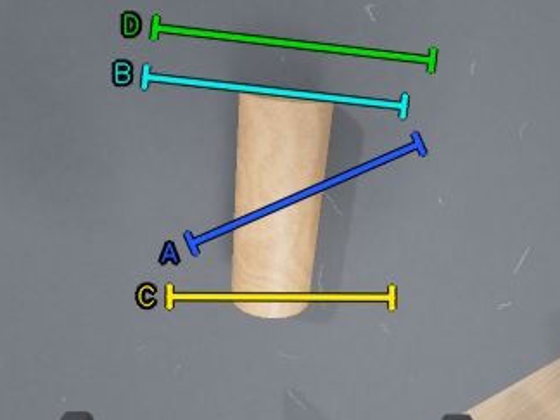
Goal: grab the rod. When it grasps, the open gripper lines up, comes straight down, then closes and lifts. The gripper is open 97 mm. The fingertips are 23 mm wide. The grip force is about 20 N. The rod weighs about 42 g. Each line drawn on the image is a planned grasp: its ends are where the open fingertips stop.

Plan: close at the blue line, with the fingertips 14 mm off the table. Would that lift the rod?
Yes
